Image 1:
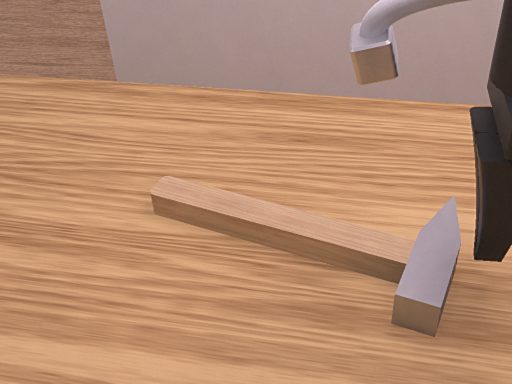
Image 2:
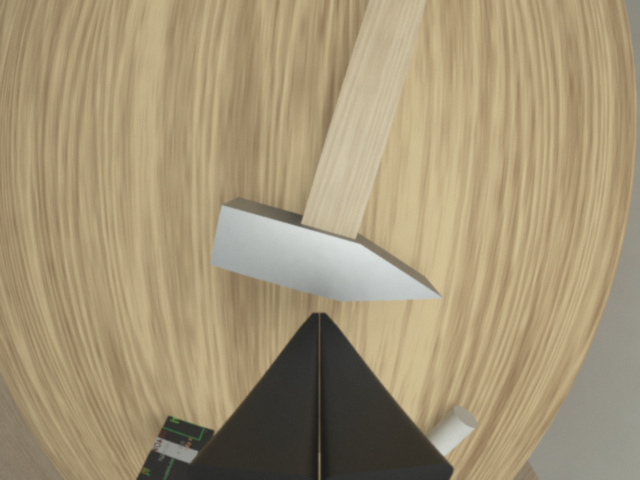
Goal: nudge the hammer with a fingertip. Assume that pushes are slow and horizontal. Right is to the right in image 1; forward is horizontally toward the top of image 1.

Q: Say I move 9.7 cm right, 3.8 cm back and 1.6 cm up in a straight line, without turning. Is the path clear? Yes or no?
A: Yes
